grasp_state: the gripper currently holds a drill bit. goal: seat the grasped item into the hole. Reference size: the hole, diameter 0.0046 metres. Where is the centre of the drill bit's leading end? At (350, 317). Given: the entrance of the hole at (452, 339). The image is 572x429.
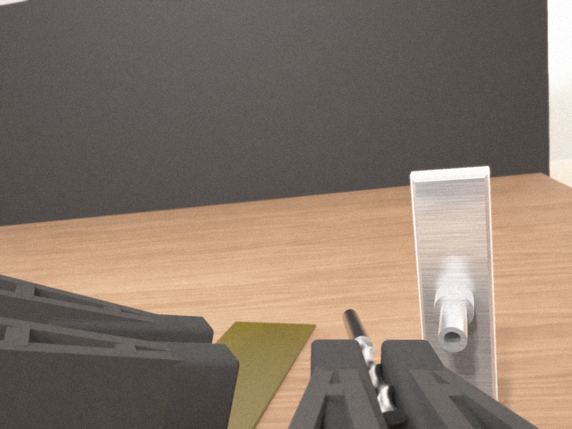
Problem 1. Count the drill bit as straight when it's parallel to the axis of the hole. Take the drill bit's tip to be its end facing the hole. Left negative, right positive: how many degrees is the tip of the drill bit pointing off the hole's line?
-13°

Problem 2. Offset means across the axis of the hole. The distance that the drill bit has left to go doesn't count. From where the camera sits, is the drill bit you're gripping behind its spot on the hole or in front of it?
In front

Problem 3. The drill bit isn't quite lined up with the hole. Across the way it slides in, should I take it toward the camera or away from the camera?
away

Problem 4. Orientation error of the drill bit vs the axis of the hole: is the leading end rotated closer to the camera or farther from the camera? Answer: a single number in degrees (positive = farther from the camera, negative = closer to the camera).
18

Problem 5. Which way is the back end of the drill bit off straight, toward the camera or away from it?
Toward the camera, by 18°.
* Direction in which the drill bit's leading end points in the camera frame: [0.04, -0.01, 1.00]
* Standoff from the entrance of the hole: 7 mm
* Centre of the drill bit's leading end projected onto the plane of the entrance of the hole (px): (355, 305)
